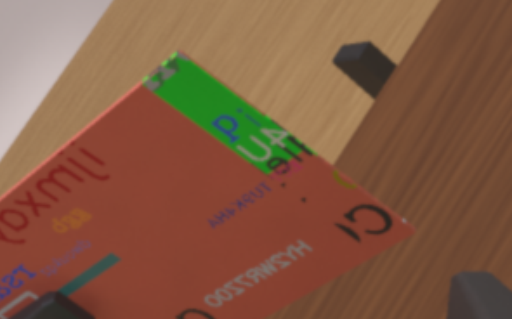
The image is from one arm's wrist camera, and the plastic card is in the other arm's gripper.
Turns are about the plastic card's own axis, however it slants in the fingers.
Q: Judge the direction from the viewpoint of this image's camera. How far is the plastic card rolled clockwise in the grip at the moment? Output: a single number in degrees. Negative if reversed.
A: -5
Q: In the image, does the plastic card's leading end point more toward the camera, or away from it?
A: toward
